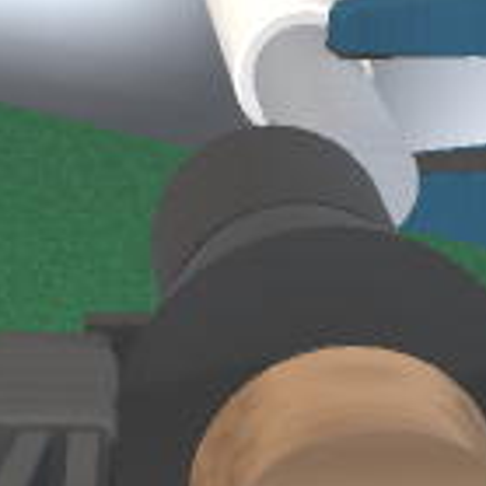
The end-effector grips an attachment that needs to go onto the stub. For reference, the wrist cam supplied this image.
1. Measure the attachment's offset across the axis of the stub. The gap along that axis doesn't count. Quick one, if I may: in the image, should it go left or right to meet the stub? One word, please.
right
